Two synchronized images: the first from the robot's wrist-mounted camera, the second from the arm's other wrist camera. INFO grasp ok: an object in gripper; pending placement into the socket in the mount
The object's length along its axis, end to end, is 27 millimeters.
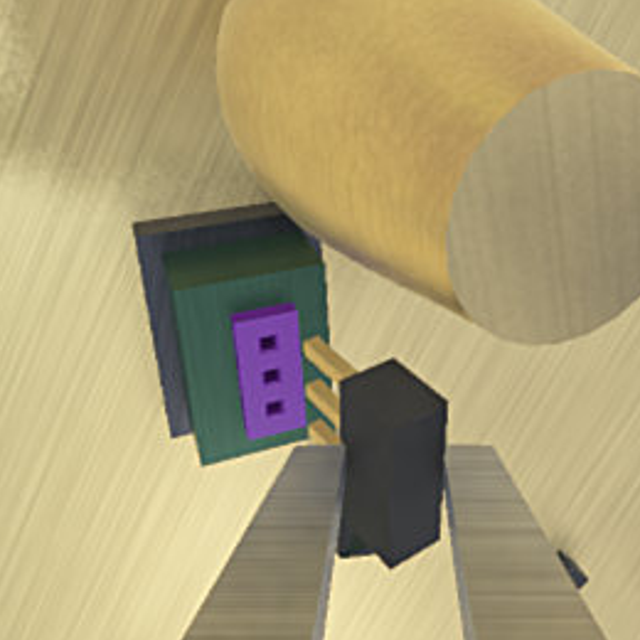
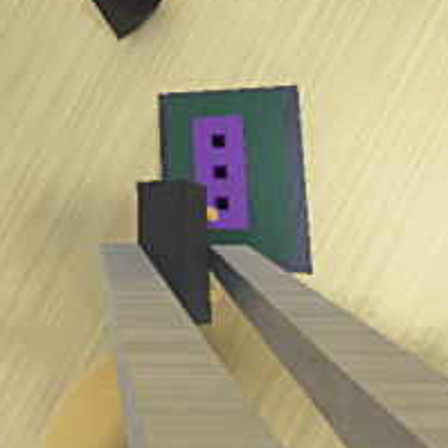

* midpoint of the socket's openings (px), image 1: [272, 377]
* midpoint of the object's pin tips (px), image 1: [313, 387]
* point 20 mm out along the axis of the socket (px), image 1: [299, 435]
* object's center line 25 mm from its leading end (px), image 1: [411, 482]
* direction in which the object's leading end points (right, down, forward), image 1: [-0.60, -0.40, 0.70]
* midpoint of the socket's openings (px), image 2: [219, 171]
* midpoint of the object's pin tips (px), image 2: [212, 254]
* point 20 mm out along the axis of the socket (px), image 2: [212, 165]
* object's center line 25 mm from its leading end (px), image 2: [164, 251]
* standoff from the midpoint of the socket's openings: 34 mm
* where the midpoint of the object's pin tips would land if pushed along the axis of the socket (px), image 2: [224, 249]
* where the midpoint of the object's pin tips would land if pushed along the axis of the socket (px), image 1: [262, 293]

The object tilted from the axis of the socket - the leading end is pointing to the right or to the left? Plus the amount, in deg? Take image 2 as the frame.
right, 14°

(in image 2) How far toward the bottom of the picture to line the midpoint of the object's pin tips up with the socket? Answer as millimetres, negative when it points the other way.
-20

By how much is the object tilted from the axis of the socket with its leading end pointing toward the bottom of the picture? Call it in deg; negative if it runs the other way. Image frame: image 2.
3

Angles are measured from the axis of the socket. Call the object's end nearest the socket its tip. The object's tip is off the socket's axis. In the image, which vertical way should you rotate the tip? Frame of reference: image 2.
Up
